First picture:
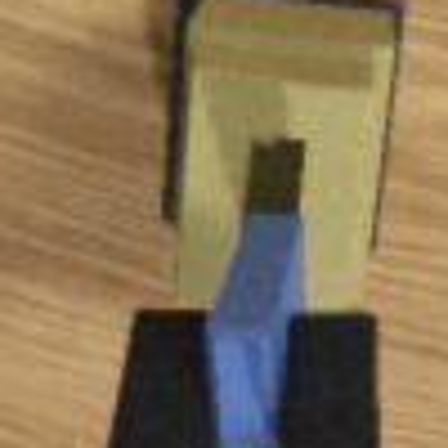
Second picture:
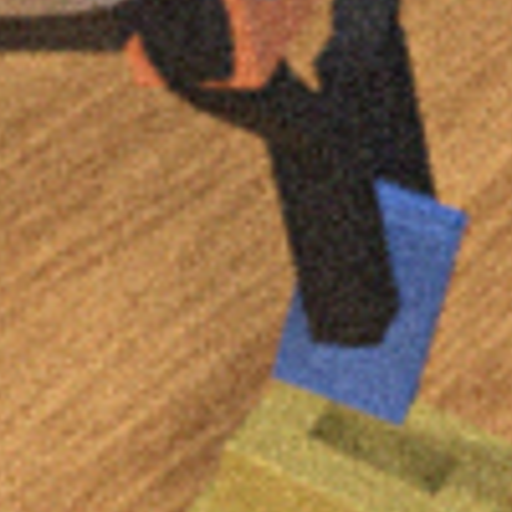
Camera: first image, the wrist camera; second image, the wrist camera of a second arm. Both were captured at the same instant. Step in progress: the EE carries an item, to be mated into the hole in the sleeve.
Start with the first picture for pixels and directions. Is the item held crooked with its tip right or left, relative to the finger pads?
Right
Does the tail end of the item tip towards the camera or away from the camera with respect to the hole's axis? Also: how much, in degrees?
1° towards
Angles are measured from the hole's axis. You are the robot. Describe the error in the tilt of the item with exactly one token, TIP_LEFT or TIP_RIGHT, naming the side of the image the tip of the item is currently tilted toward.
TIP_RIGHT
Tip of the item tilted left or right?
Right
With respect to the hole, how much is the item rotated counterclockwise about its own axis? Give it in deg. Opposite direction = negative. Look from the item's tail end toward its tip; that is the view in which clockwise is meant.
7
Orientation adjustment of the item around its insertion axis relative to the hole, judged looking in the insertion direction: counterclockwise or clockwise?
clockwise
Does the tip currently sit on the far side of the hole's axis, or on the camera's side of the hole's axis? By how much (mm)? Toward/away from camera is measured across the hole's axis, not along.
4.8 mm to the far side
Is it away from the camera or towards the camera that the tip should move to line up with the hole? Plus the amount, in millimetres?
4.8 mm towards
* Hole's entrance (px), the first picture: (270, 202)
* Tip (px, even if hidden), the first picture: (279, 274)
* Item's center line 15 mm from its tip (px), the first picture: (259, 344)
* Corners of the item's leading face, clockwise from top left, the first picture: (259, 217), (296, 218), (300, 328), (264, 326)
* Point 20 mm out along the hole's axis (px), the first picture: (251, 287)
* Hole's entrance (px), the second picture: (382, 448)
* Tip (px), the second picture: (342, 392)
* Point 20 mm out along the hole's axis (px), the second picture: (416, 309)
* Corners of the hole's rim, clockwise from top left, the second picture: (331, 401), (460, 461), (435, 496), (304, 434)
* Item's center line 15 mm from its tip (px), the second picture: (372, 282)
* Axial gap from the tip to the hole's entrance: 7.0 mm
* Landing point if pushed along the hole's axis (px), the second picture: (332, 439)
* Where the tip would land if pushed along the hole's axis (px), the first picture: (284, 245)
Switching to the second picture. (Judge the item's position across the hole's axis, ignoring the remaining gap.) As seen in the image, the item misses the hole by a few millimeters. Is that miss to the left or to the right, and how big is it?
To the left, 5.4 mm
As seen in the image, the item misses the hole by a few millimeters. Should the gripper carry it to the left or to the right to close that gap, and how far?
To the right, 5.4 mm
